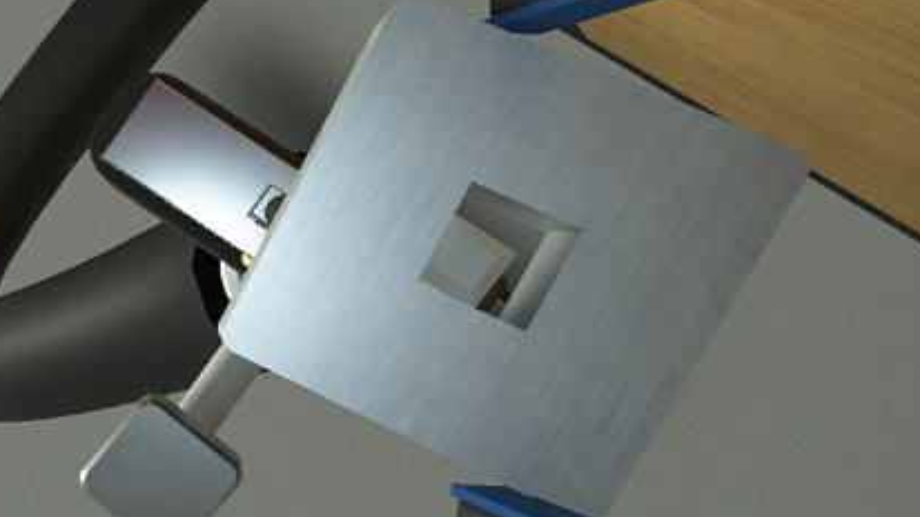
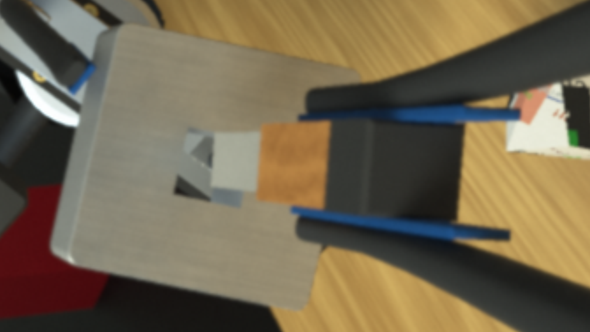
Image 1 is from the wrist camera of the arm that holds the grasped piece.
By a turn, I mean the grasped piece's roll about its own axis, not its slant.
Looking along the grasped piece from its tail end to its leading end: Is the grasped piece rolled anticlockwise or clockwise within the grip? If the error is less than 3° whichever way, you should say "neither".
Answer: clockwise

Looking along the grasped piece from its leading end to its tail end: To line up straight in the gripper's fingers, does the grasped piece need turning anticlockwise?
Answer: no

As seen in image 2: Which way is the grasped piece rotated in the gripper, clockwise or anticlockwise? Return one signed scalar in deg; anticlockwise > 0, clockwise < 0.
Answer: 24

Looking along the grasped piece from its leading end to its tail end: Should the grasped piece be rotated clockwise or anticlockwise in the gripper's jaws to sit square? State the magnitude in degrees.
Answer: 24° clockwise
